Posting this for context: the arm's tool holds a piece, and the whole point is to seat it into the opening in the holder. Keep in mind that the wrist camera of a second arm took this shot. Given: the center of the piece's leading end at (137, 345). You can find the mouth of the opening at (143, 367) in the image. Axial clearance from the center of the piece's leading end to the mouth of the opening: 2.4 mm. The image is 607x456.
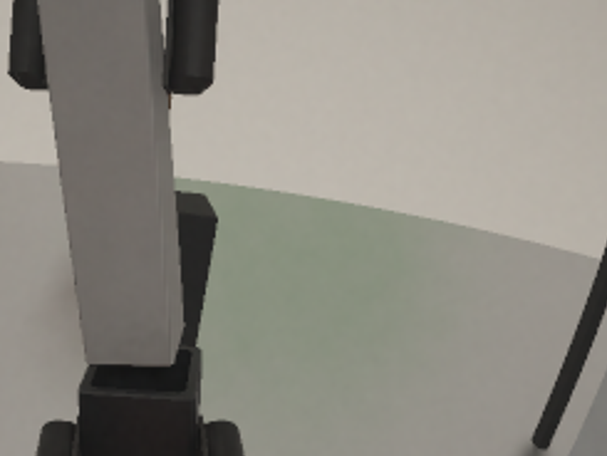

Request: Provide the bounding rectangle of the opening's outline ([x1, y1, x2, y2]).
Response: [89, 345, 192, 392]

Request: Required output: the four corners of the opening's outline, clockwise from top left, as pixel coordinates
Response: (105, 345), (192, 350), (185, 392), (89, 386)

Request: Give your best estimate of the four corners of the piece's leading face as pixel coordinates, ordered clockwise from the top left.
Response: (106, 326), (181, 327), (170, 366), (89, 365)

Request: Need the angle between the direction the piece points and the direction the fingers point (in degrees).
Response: 19°

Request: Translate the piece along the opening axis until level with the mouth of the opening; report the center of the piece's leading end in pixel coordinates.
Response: (137, 357)

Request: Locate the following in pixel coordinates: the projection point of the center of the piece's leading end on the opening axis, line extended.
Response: (143, 355)

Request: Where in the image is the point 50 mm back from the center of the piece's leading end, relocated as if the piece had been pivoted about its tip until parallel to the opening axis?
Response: (136, 61)

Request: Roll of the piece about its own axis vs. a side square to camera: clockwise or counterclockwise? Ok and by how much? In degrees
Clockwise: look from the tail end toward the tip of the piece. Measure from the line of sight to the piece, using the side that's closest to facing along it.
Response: clockwise, 13°

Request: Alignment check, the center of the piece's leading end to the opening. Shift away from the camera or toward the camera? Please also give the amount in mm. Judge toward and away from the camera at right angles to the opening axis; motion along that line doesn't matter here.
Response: toward, 3.9 mm

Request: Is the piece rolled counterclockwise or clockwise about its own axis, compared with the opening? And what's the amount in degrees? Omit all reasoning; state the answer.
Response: clockwise, 3°

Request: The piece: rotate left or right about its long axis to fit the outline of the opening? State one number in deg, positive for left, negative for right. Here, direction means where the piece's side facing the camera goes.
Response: -3

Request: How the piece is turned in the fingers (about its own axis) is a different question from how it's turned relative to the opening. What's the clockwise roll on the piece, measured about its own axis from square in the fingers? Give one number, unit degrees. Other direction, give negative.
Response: 3

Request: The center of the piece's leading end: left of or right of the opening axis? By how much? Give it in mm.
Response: left, 1.1 mm

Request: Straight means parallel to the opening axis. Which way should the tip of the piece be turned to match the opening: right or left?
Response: Left

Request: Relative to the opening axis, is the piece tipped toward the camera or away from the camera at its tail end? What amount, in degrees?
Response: toward, 3°

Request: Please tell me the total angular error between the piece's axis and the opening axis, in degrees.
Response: 6°

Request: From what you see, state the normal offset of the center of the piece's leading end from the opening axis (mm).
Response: 4.0 mm
